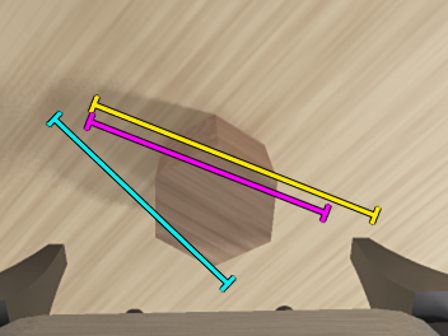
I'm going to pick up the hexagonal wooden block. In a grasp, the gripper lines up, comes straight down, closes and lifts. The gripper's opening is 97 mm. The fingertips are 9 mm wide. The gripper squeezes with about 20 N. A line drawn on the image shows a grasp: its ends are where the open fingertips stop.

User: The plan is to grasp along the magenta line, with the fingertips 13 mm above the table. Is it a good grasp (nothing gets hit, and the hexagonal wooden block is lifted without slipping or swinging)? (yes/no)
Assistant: yes
